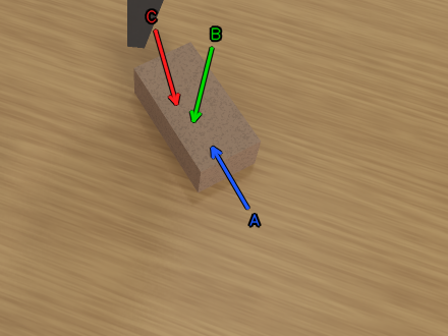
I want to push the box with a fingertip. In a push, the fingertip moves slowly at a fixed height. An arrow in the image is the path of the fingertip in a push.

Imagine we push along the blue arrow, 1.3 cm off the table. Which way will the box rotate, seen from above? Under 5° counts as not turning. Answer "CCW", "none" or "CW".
none
